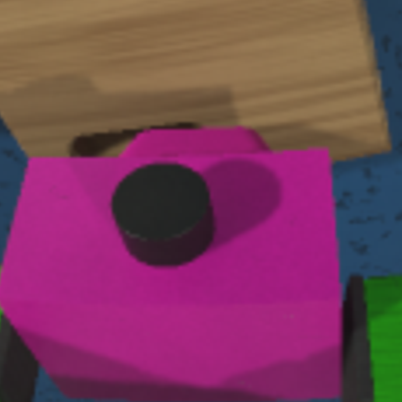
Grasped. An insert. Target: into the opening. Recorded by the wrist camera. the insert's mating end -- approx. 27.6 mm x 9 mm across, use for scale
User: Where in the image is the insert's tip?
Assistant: (197,141)
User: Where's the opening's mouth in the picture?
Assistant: (141,147)
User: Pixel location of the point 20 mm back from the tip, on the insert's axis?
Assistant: (191,234)
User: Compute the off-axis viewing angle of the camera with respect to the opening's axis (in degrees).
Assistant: 52
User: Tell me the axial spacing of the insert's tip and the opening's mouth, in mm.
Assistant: 6.2
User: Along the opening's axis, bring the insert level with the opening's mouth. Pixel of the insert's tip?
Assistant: (199,115)
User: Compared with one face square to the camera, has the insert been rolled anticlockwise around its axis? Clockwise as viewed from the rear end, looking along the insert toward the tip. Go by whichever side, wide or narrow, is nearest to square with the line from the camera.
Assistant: Yes
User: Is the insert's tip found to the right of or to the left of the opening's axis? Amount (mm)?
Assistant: 10.1 mm right
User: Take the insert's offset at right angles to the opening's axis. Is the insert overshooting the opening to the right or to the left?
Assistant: right
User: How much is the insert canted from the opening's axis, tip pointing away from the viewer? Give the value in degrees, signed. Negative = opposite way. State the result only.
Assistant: 0
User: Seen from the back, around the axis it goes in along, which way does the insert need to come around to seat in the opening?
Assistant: Counterclockwise
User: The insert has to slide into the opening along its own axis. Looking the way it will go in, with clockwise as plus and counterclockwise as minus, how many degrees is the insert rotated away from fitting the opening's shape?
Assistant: +9°
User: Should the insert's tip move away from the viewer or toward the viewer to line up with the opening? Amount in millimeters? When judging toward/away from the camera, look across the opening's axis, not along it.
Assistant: 11.4 mm away
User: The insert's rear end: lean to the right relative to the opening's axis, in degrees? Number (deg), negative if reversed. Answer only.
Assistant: 0
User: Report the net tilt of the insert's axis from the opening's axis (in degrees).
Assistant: 0
